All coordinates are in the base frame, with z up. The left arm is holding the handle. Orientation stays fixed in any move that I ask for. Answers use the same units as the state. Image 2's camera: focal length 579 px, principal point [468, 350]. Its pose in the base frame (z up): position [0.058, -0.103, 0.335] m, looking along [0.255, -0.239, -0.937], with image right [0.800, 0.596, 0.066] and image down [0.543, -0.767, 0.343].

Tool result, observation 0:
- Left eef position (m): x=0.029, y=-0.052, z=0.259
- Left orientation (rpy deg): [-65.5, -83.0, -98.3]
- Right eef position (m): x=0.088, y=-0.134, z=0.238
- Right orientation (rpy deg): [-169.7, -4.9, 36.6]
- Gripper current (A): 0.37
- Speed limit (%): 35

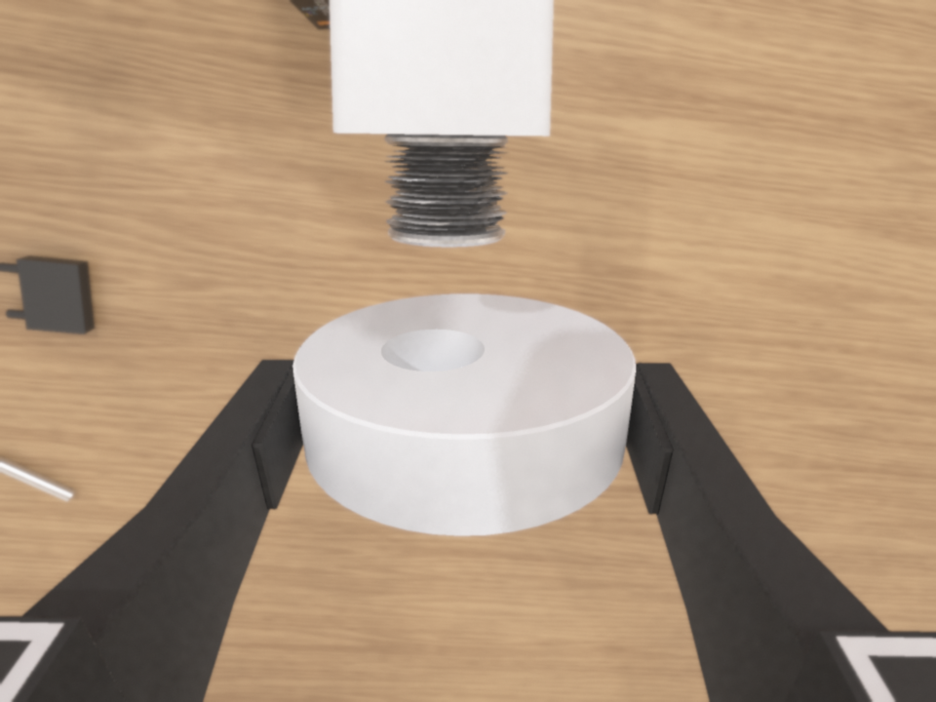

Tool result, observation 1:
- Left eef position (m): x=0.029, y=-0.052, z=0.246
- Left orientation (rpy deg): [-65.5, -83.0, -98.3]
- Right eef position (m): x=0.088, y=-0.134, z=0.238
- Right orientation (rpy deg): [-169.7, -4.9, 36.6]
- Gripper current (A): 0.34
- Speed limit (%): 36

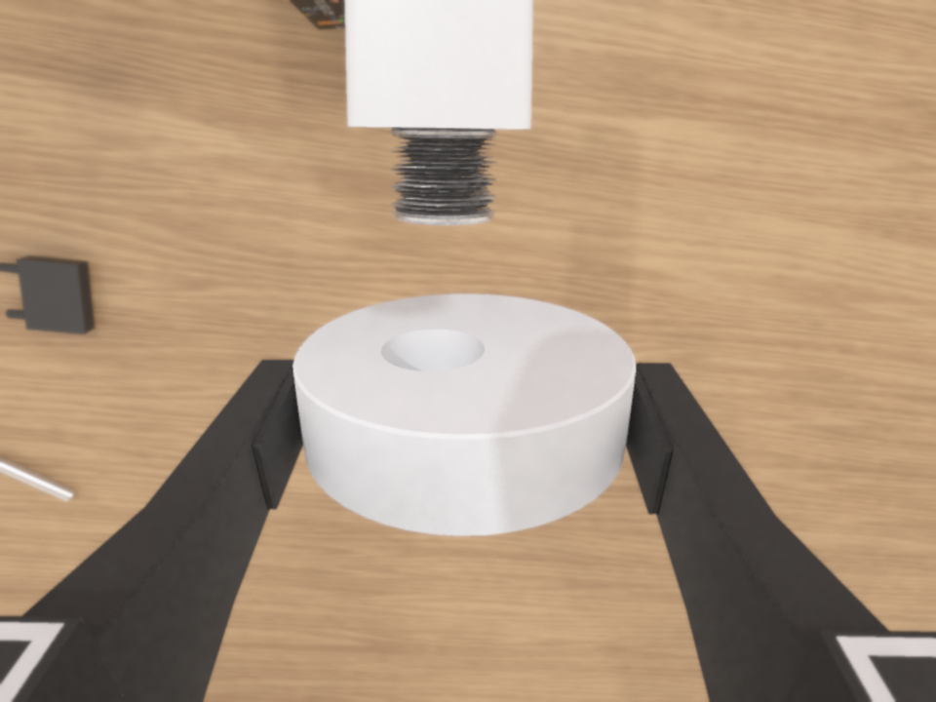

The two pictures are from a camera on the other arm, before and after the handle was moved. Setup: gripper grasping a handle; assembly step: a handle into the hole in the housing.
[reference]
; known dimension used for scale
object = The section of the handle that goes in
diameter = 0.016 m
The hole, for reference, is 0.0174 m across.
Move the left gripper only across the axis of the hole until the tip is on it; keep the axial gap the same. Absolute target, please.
x=0.027, y=-0.053, z=0.245
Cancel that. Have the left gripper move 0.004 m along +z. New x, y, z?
x=0.029, y=-0.052, z=0.250
